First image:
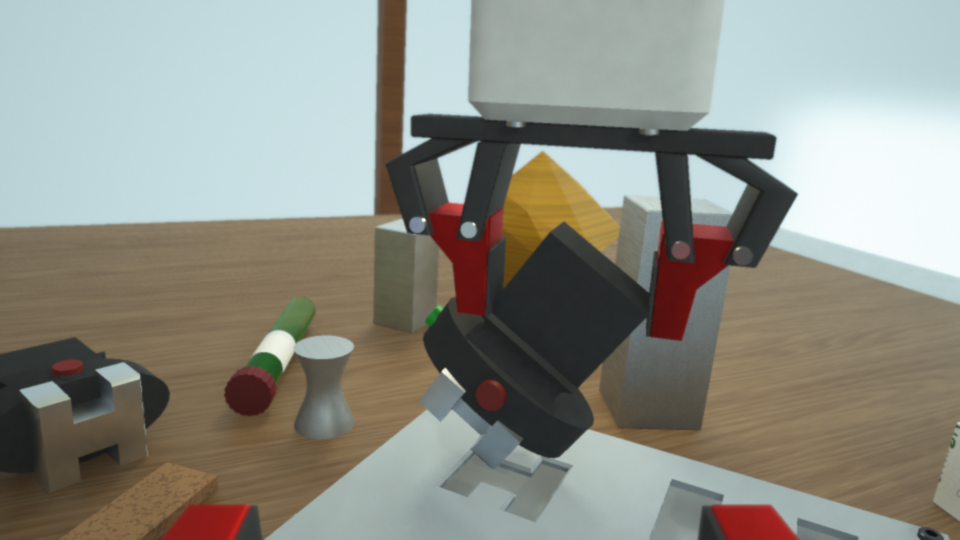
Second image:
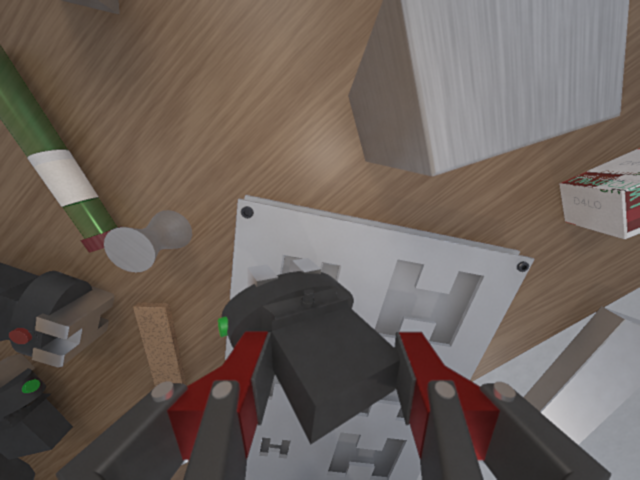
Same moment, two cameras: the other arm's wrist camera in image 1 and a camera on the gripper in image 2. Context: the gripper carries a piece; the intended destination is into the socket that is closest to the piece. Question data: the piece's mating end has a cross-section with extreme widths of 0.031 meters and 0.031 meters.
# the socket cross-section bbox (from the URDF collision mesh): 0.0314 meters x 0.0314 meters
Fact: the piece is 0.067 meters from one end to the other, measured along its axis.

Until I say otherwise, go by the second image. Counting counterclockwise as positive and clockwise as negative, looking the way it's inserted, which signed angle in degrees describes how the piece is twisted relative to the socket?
5.2°
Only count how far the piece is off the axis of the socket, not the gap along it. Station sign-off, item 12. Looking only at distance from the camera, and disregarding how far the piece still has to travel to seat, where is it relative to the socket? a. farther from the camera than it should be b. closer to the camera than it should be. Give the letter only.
b
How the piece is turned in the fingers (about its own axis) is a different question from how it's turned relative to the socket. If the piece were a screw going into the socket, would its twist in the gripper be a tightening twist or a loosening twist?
It would be a tightening twist of 8.5 degrees.
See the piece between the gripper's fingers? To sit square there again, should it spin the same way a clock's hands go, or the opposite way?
It should spin the opposite way to a clock's hands, by 8.5°.
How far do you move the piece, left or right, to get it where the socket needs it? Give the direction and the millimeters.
15 mm right
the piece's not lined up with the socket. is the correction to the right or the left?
to the right
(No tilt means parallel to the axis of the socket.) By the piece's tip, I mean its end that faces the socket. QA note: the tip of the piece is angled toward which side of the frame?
Left
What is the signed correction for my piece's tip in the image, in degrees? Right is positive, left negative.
32.5°
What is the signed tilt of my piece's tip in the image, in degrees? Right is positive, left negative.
-32.5°
